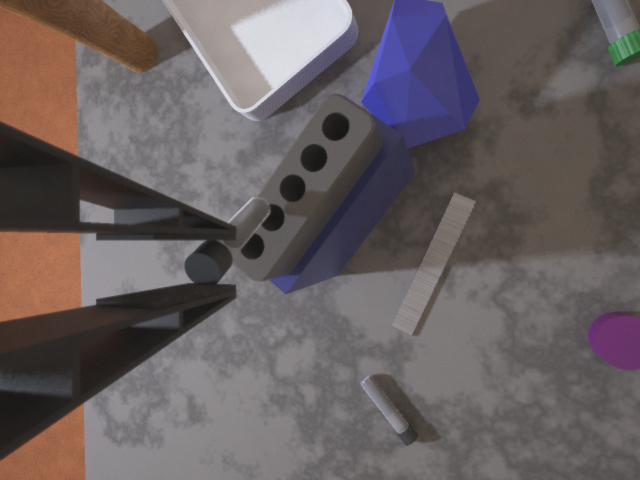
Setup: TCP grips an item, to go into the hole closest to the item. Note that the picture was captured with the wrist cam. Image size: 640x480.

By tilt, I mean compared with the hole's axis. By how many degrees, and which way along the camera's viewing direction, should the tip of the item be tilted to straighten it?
7° toward the camera

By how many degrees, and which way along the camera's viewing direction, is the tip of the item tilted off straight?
7° away from the camera

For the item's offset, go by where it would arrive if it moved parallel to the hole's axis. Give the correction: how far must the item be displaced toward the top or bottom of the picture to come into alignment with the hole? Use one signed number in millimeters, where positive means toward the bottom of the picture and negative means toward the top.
+3.6 mm

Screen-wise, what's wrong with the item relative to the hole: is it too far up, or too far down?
It's too far up on the screen.

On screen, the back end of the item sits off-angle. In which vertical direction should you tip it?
Up

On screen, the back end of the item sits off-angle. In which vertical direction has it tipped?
Down

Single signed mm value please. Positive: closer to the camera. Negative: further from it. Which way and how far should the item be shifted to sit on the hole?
2.9

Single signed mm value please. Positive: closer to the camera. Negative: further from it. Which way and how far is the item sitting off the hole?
-2.9
